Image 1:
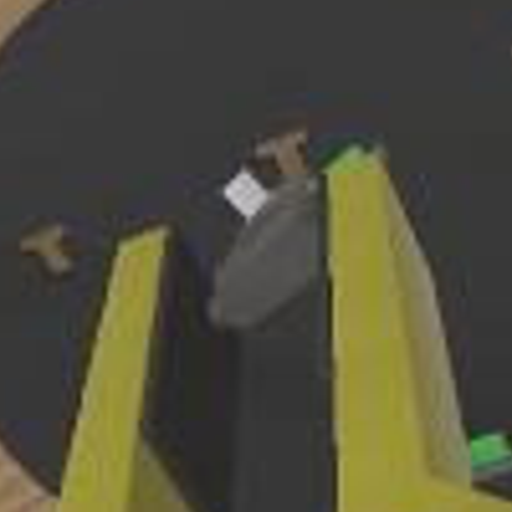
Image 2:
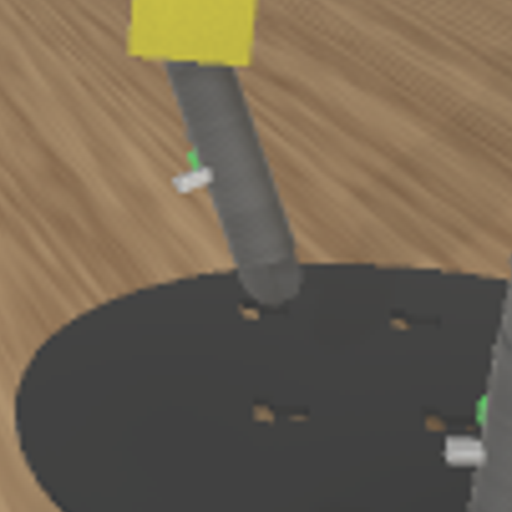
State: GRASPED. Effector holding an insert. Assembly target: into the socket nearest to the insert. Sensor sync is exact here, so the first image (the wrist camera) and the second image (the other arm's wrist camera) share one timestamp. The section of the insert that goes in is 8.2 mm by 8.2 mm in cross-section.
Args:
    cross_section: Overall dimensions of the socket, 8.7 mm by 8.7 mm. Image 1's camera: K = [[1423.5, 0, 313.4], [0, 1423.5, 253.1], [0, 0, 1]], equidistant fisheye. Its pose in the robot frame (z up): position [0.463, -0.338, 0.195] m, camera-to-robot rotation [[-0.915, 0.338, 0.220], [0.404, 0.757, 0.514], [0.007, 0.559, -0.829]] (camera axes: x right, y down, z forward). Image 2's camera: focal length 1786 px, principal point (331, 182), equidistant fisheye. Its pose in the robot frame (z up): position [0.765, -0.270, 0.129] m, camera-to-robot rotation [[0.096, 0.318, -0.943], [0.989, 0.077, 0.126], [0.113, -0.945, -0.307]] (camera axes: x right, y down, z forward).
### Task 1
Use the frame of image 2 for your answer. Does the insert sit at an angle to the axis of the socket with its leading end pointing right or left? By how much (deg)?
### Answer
right, 25°
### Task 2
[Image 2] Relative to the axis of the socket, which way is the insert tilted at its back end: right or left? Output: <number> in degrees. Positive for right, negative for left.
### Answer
-25
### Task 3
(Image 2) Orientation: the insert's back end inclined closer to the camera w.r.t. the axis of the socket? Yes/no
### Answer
no
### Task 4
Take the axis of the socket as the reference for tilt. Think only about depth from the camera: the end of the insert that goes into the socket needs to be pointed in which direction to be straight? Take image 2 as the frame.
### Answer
Away from the camera
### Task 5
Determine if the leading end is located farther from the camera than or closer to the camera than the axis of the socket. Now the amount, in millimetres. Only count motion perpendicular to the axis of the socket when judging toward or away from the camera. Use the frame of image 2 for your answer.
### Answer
farther, 1.3 mm
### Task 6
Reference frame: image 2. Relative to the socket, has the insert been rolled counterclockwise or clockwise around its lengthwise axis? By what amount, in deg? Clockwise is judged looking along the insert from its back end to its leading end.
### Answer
counterclockwise, 18°
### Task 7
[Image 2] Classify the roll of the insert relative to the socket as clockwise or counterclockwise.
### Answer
counterclockwise
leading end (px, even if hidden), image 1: (291, 214)
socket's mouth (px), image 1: (288, 162)
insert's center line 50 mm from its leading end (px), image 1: (274, 268)
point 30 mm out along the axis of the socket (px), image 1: (286, 274)
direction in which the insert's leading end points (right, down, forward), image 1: [0.02, -0.14, 0.99]
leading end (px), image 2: (281, 299)
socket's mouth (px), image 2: (281, 410)
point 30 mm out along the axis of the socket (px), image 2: (301, 234)
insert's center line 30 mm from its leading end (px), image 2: (217, 119)
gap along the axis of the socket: 18.4 mm
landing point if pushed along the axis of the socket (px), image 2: (269, 406)
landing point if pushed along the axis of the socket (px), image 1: (292, 149)
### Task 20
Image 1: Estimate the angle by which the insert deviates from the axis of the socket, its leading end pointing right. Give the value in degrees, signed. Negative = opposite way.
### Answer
2
